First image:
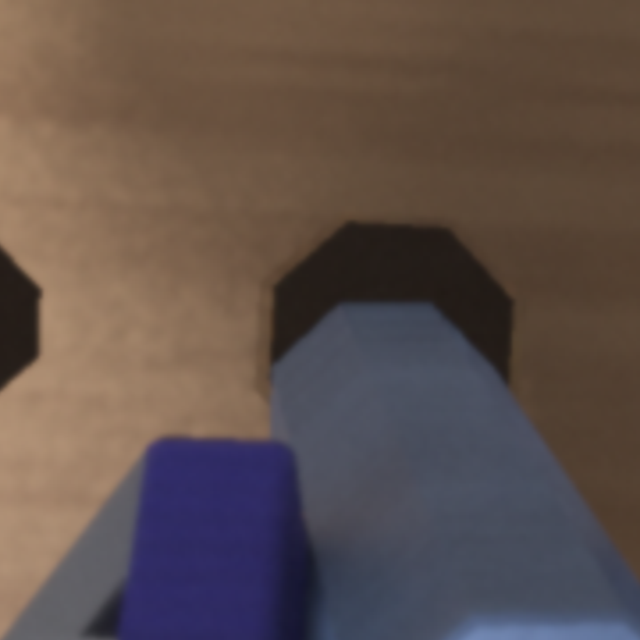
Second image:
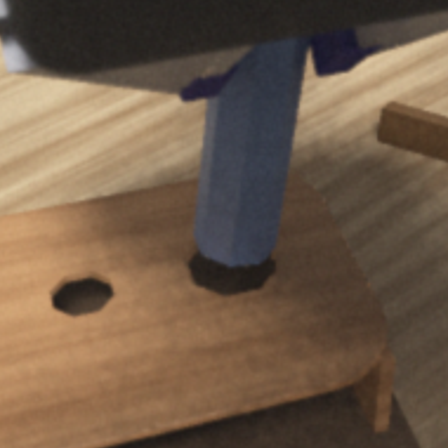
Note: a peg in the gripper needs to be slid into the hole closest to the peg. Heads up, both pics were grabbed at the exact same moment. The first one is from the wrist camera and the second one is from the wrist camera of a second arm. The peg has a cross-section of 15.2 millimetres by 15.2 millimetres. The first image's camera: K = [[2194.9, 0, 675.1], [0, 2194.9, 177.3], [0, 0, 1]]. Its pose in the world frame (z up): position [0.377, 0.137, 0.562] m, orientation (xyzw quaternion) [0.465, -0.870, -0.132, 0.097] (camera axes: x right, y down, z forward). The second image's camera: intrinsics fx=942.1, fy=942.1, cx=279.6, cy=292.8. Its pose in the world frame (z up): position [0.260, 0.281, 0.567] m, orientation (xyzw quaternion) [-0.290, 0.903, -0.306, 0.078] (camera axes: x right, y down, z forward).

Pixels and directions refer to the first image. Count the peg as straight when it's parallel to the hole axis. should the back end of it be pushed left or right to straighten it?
left
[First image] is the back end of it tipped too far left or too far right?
right
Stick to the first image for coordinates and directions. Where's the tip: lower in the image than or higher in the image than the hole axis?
Lower
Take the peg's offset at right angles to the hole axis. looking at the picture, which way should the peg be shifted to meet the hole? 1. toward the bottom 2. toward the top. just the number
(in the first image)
2
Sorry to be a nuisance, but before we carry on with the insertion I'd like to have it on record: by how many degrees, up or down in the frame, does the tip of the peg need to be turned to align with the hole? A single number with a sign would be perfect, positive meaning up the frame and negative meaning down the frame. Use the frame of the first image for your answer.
+2°
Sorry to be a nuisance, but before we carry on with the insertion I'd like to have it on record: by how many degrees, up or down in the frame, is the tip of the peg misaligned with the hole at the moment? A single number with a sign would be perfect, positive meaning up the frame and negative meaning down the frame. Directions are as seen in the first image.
-2°
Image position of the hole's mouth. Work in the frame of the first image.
[390, 344]
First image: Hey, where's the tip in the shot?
[381, 411]
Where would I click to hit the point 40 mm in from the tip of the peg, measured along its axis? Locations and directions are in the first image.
[457, 593]
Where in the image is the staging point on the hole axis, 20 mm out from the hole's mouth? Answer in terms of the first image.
[368, 420]
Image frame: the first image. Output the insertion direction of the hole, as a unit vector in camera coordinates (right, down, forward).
[-0.06, -0.17, 0.98]
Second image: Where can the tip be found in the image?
[234, 242]
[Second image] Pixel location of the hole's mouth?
[231, 261]
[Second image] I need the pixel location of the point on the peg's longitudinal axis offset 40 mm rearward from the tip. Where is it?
[259, 56]
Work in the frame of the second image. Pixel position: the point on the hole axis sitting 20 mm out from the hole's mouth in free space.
[227, 184]
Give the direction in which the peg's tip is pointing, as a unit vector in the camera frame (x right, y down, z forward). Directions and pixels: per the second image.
[-0.14, 0.77, 0.63]
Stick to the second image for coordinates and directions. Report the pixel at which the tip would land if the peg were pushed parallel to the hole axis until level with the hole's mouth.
[235, 270]
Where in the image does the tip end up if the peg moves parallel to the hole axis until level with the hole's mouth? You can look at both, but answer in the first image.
[389, 383]
